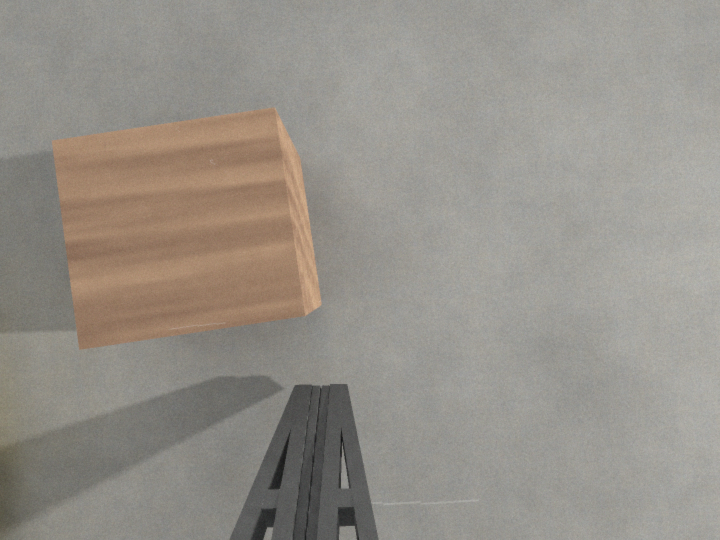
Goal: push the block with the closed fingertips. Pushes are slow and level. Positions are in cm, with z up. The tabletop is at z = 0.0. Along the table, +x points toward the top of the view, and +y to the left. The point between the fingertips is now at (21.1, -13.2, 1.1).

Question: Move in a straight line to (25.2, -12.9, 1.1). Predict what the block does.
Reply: It slides, and turns counterclockwise by about 30° (seen from above).

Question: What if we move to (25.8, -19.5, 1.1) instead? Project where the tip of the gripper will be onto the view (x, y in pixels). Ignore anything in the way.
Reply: (560, 213)

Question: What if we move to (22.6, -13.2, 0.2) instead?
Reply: (325, 327)

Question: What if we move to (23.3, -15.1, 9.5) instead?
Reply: (603, 487)
